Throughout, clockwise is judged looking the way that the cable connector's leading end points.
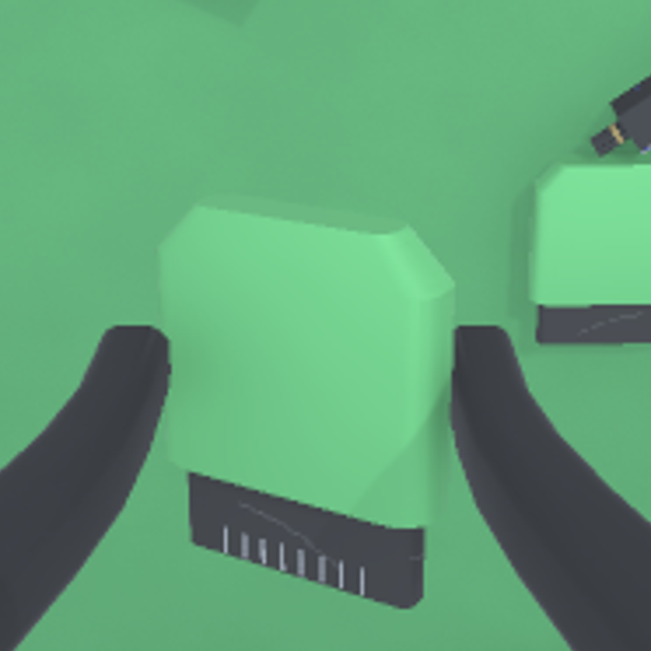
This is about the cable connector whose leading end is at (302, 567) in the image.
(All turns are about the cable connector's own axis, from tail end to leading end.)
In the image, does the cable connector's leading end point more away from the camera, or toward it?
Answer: away
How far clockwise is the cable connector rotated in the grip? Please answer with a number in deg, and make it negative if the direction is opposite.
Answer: 29.8
